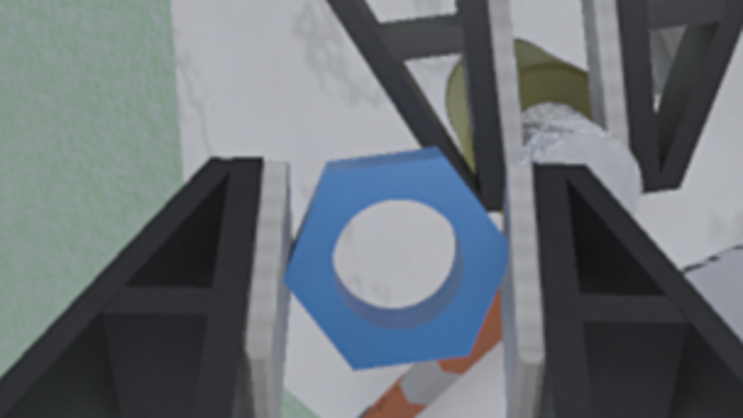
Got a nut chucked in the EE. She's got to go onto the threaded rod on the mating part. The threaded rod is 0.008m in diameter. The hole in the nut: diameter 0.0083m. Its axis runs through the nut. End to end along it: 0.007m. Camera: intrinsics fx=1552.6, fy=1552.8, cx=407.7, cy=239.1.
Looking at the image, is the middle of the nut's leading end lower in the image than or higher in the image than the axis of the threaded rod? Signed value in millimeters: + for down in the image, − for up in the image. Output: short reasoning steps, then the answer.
Leading end at (393, 247), threaded rod at (586, 188)
Gap along the axis ≈ 3.2 mm
Pushed straight on, it lands at (393, 239)
Its miss has a component of 50.8 px down in the image
Scale that way ≈ 14.31 px/mm
Offset = 50.8 / 14.31 = 3.5 mm
Answer: 3.5
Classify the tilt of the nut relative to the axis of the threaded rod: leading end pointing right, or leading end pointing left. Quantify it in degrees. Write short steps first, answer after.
Leading end at (393, 247)
10 mm back along its center line: (401, 274)
If it were straight, that would be at (392, 275)
The difference has a component of 9.0 px right
At about 16.4 px/mm, that's 9.0 / 16.4 = 0.5 mm
Its rear end leans asin(0.5 / 10) = 3° that way, so its leading end points left
Answer: Left, 3°
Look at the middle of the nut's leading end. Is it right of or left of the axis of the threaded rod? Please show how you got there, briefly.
Leading end at (393, 247), threaded rod at (586, 188)
Gap along the axis ≈ 3.2 mm
Pushed straight on, it lands at (393, 239)
Its miss has a component of 192.6 px left
Scale that way ≈ 14.46 px/mm
Offset = 192.6 / 14.46 = 13.3 mm
Answer: Left
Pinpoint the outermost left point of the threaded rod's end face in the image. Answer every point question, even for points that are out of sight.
(531, 188)
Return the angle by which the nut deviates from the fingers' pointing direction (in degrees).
36°
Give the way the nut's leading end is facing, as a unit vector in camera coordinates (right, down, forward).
[-0.06, -0.16, 0.99]
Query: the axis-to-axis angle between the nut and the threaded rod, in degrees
3°
